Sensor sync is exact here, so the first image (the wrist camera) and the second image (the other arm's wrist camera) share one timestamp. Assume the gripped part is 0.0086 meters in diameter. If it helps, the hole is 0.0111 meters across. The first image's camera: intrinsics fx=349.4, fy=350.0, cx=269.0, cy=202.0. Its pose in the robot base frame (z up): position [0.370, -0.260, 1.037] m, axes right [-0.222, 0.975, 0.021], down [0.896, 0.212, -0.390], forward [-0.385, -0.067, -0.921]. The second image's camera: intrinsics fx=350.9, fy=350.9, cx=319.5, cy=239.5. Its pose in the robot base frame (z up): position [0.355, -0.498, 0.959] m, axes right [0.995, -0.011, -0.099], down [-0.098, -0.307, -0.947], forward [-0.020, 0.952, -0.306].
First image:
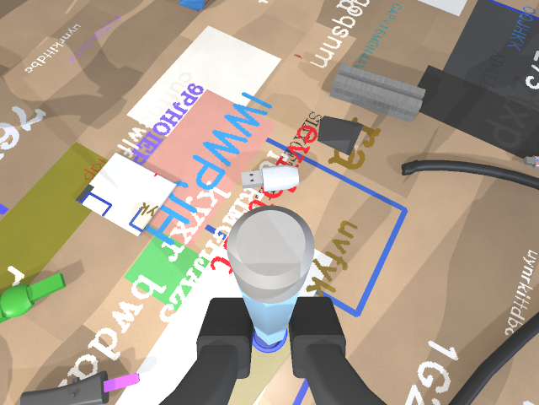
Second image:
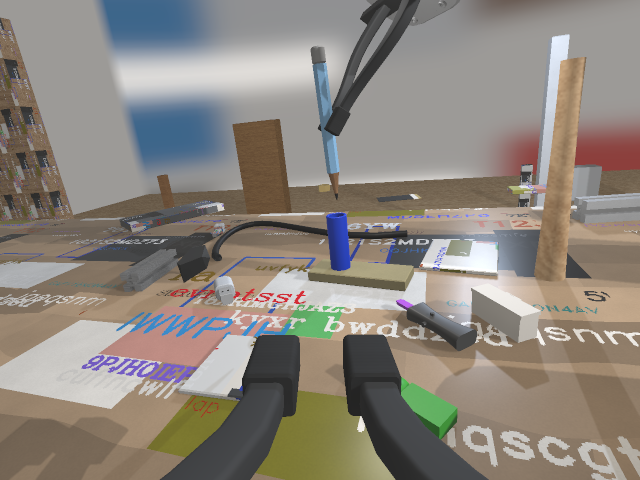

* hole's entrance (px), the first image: (268, 331)
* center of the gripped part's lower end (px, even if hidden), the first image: (271, 335)
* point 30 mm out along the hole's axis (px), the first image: (269, 326)
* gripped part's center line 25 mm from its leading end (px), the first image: (271, 327)
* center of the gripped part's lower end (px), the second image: (337, 199)
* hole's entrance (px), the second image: (336, 215)
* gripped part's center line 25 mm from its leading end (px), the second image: (332, 163)
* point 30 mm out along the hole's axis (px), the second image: (332, 171)
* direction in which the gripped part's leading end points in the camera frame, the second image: [0.14, 0.93, 0.34]
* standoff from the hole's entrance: 0.0104 m
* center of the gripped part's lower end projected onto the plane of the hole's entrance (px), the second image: (338, 214)
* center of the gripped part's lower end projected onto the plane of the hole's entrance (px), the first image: (270, 336)
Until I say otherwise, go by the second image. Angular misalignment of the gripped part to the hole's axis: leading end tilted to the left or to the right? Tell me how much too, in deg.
2 degrees right
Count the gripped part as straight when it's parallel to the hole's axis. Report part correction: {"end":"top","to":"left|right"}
{"end":"top","to":"right"}
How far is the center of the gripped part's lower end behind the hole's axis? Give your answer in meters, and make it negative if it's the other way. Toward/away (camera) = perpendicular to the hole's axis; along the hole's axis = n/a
0.0013
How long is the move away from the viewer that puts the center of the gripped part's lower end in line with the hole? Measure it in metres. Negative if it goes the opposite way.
-0.0013
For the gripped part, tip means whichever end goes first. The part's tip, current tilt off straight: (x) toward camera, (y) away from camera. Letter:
y
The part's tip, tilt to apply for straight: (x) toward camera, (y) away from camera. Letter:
x
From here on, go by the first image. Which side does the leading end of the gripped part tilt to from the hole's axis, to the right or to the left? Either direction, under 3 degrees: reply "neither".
neither
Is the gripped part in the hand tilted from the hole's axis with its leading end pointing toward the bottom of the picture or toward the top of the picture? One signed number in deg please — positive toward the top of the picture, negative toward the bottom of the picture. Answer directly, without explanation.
-3
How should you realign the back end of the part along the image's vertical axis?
Tilt it down
